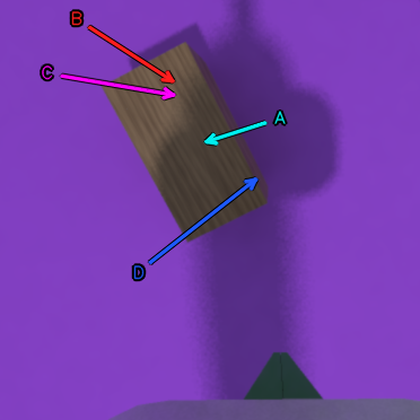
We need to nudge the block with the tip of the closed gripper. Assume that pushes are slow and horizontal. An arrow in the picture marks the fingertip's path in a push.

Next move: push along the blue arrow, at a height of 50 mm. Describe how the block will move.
It slides, and turns counterclockwise by about 50° (seen from above).
